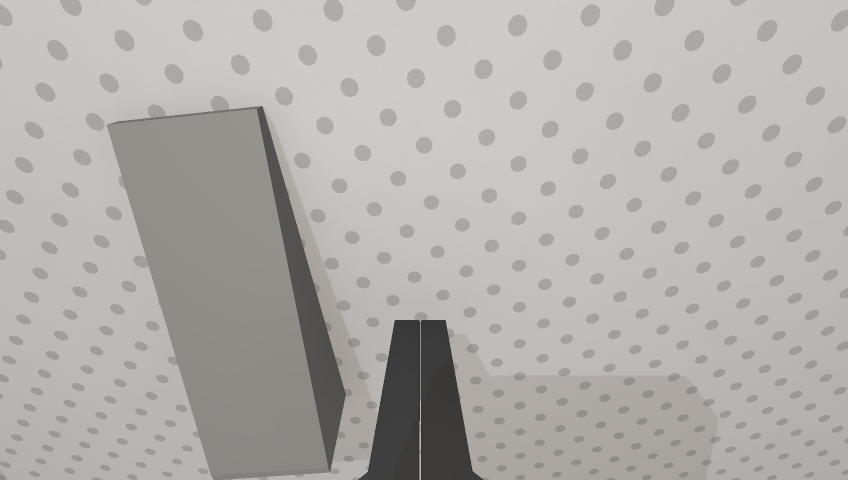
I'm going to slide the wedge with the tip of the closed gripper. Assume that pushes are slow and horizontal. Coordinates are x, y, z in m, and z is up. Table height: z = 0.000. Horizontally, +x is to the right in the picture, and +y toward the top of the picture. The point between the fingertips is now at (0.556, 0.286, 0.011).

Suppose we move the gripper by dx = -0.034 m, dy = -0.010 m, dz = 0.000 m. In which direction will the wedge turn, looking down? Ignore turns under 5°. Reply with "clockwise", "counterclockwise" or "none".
clockwise

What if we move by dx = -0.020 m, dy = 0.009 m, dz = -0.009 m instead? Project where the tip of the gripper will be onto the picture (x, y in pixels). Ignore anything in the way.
(333, 283)

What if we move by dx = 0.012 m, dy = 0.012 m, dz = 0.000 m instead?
(476, 295)
